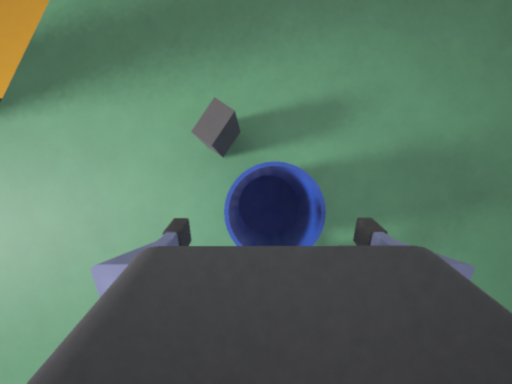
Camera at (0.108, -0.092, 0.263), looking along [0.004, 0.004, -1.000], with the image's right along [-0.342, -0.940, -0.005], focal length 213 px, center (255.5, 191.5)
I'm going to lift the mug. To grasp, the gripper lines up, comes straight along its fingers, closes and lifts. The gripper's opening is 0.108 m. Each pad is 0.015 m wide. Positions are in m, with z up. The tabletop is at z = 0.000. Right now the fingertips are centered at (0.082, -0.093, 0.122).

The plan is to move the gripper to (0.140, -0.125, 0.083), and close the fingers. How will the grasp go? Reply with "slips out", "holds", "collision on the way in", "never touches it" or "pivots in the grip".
never touches it
